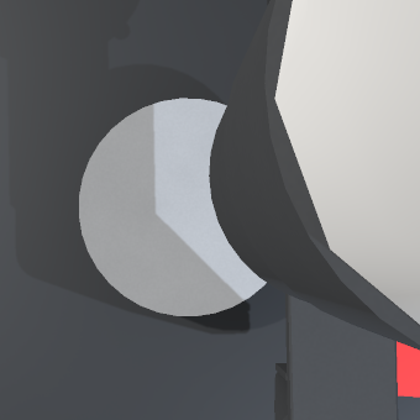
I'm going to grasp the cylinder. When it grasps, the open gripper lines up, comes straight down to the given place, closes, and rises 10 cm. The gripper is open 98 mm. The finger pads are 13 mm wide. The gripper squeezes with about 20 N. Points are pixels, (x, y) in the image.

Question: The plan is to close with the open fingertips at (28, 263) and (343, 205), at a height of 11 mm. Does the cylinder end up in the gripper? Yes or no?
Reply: Yes
